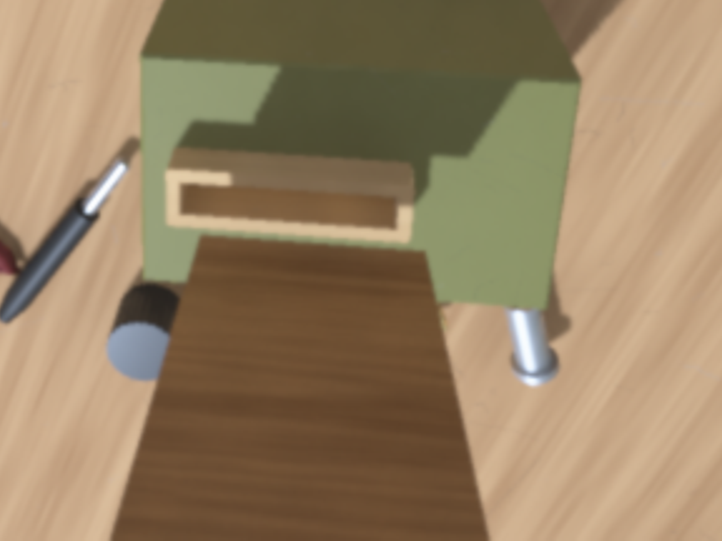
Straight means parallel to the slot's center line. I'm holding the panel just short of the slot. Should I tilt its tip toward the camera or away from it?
Toward the camera.

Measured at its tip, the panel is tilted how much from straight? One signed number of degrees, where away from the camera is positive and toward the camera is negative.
+11°

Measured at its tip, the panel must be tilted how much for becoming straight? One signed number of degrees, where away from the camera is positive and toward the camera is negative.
-11°

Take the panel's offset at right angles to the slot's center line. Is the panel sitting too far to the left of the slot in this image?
No

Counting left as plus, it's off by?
-4 mm

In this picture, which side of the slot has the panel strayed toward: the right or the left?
It has strayed toward the right.

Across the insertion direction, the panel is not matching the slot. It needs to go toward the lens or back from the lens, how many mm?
Toward the lens, 4 mm.
